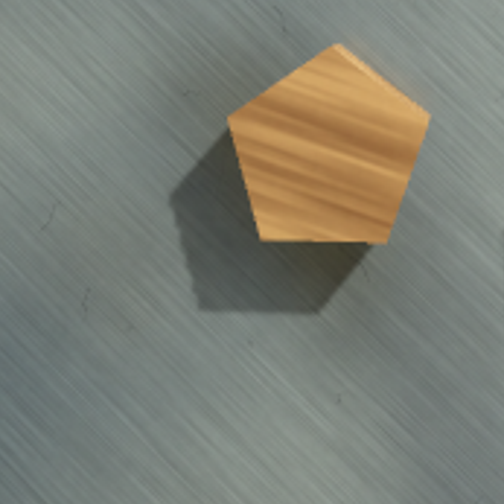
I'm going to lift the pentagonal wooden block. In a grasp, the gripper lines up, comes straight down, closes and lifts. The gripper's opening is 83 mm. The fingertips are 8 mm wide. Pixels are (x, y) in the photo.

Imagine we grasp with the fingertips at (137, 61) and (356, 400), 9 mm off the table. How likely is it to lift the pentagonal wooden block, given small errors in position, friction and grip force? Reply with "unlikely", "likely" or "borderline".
unlikely
